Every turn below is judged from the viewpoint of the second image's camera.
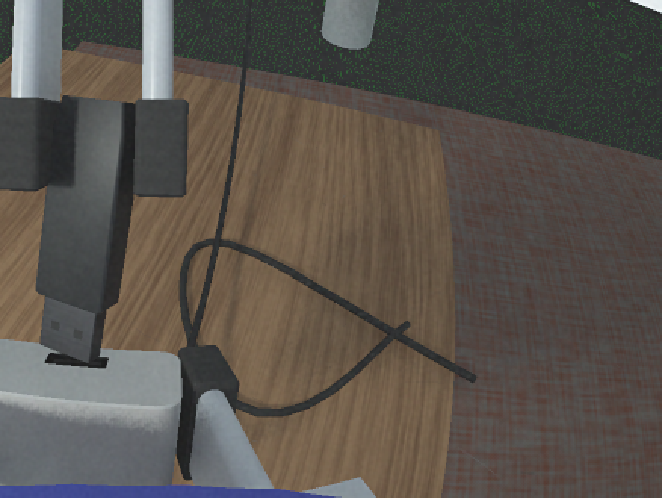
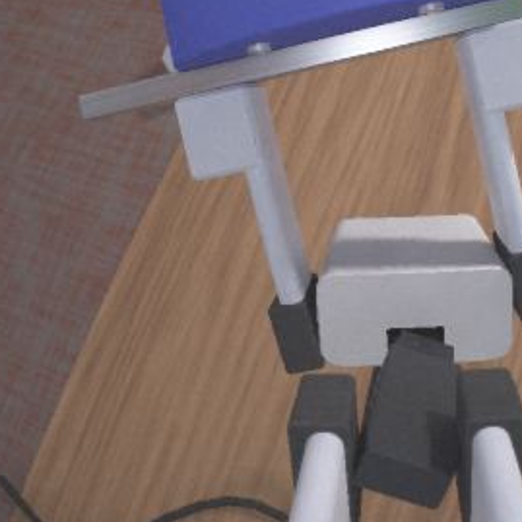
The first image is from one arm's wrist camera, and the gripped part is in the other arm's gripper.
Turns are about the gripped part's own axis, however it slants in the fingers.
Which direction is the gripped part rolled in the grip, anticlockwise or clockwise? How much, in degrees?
Clockwise, 21°
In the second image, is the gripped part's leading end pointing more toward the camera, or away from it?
Away
